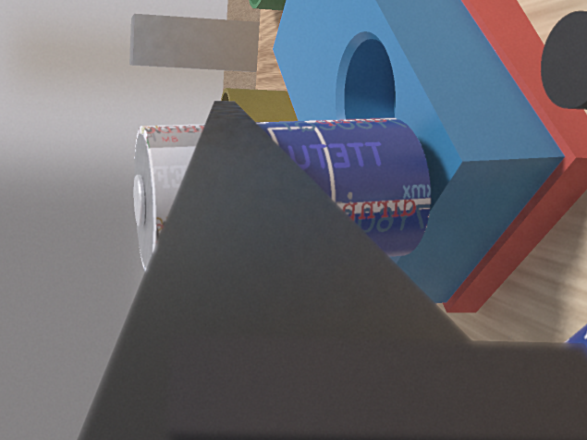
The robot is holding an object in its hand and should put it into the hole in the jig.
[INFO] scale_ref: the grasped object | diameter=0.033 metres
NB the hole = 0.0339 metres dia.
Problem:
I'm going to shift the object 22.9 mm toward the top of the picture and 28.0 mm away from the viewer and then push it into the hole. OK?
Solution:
Yes. It's already straight, so go ahead.
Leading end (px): (394, 186)
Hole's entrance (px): (362, 99)
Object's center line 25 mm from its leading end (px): (296, 192)
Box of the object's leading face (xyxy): [364, 118, 431, 255]
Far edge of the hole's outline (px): (338, 103)
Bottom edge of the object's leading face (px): (397, 254)
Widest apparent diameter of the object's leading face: 137 px
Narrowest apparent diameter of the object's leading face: 67 px
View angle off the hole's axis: 64°
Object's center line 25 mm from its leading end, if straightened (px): (296, 192)
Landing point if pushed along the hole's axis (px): (417, 185)
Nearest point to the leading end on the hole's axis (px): (343, 100)
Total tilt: 0°
